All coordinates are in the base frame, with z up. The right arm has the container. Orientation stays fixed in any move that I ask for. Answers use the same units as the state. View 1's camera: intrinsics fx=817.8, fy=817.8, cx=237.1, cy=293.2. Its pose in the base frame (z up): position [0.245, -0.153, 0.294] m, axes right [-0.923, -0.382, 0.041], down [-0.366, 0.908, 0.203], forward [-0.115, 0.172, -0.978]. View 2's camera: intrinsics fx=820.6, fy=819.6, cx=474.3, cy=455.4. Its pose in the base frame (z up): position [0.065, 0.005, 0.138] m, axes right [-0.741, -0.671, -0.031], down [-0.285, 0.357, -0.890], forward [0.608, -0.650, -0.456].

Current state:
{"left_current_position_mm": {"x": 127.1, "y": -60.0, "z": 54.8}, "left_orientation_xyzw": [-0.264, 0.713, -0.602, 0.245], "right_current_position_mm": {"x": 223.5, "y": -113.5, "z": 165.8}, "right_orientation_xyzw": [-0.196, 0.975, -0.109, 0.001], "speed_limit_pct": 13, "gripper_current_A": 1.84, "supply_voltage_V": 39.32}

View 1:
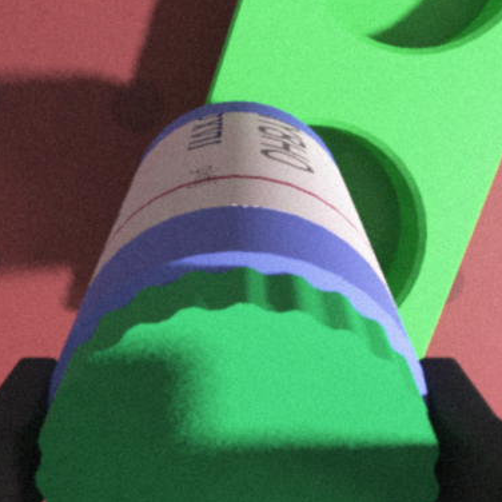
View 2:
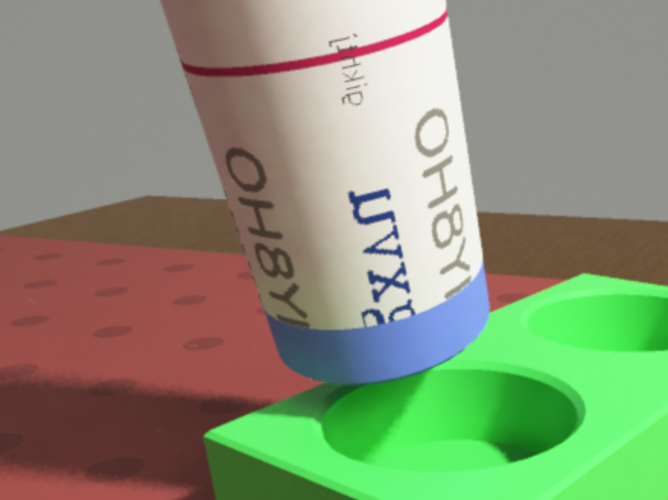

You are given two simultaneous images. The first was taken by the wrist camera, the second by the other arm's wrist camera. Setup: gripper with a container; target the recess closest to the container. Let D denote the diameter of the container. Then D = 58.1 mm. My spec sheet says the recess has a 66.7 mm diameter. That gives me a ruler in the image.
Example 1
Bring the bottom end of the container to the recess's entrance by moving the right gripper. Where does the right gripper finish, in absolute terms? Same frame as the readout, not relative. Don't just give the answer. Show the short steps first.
Now at {"x": 223.5, "y": -113.5, "z": 165.8}
Move by {"x": -25.2, "y": 2.0, "z": -15.6}
x: 223.5 - 25.2 = 198.3
y: -113.5 + 2.0 = -111.5
z: 165.8 - 15.6 = 150.2
So: {"x": 198.3, "y": -111.5, "z": 150.2}
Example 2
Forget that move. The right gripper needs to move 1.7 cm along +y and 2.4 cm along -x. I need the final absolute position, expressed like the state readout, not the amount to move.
{"x": 199.5, "y": -96.5, "z": 165.8}
